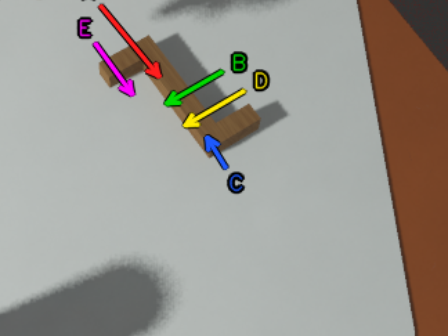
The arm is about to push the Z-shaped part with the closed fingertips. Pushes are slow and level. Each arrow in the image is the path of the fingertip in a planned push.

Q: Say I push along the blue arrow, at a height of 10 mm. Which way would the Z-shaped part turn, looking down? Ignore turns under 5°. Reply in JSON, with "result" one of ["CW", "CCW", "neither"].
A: {"result": "neither"}
